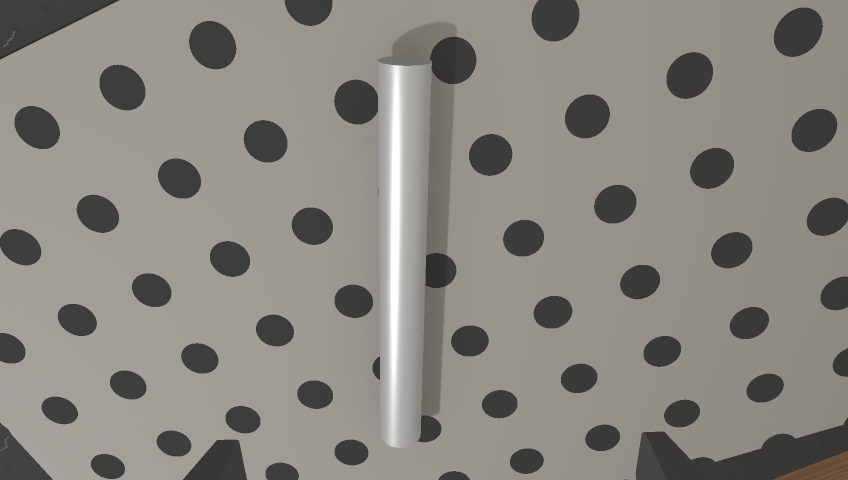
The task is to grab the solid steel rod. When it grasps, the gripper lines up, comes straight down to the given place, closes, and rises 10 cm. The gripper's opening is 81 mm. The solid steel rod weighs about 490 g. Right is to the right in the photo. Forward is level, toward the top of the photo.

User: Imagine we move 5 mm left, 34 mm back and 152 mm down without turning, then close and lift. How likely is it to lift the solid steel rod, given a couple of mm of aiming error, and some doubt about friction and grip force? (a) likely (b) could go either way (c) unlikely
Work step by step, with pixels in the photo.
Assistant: Open fingertips: [331, 262] and [513, 257]
Their height above the table: 10 mm
Way in: clear.
The fingers overlap it by 11 mm from their tips.
Width at the pads: 20 mm
Once gripped, the pads press on it head-on.
Weight: about 490 g
Center of mass: [402, 273], 7 mm horizontally from the middle of where it's gripped
The pads can hold that.
Answer: a
